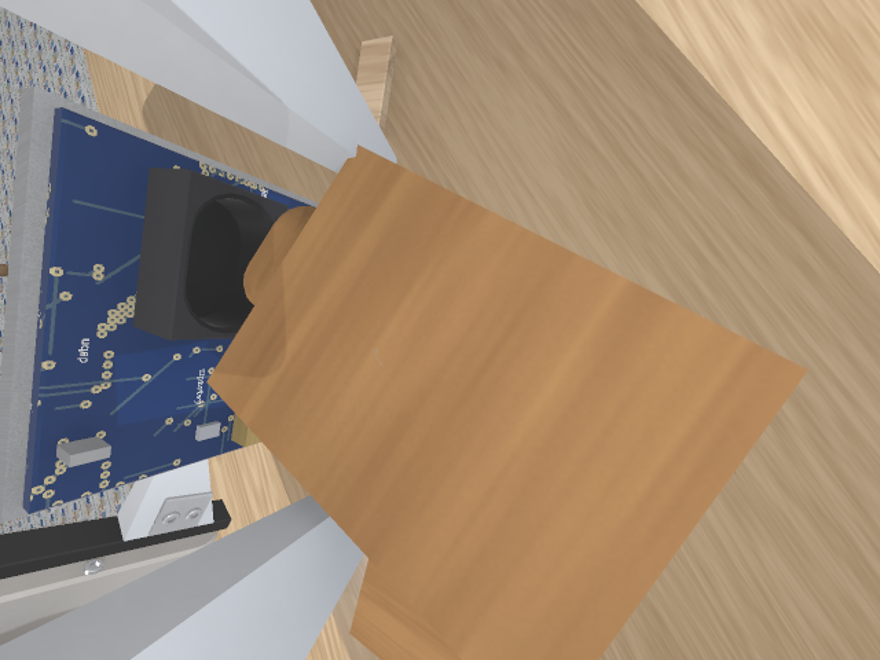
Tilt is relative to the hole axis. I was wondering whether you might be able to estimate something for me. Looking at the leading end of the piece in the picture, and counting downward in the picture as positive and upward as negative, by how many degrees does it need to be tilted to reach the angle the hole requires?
+20°
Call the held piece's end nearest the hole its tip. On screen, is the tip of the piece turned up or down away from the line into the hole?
up
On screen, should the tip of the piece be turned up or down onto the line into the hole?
down
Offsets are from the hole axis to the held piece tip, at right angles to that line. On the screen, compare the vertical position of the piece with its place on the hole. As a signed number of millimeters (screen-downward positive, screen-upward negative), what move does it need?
+3.9 mm
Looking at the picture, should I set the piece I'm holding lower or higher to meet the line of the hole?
lower
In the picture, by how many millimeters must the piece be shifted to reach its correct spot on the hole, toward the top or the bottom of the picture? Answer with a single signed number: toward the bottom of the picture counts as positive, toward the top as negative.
+3.9 mm
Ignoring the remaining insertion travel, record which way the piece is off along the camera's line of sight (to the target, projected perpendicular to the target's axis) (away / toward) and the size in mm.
Away, 4.3 mm
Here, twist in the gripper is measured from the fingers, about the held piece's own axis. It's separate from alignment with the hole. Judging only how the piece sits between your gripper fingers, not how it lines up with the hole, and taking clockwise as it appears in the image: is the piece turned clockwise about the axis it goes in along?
Yes
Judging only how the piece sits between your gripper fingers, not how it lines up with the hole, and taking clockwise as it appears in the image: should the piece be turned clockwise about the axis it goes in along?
No
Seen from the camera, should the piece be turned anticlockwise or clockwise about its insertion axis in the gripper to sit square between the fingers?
Anticlockwise
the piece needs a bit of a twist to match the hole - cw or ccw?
ccw
